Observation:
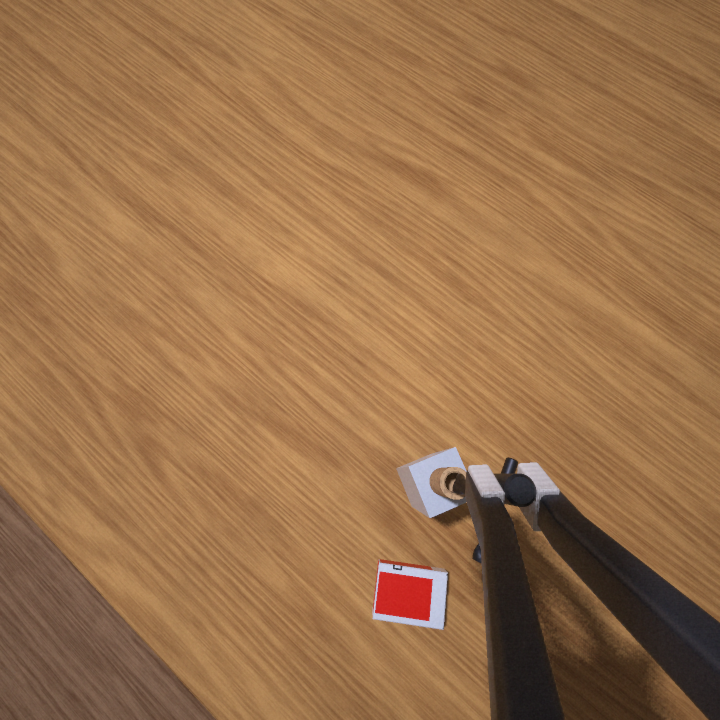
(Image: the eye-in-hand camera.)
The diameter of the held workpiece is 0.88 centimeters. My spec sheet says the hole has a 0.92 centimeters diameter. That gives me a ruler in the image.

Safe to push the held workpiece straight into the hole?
Yes. It's lined up and straight, so guide it straight in.
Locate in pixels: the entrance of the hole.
(455, 483)
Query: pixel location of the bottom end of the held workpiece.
(458, 483)
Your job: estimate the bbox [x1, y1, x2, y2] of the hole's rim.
[445, 472, 465, 493]
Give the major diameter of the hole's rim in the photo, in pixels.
21 px
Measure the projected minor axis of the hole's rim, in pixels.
20 px
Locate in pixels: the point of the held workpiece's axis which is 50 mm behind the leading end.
(494, 487)
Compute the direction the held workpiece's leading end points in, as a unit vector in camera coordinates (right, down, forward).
[-0.01, 0.27, 0.96]
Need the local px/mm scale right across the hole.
2.2
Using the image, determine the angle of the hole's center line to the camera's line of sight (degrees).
12.8°
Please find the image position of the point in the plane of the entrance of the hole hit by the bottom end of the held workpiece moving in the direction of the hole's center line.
(455, 483)
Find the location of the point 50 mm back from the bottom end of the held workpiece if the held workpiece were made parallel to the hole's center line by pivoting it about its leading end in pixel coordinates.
(494, 487)
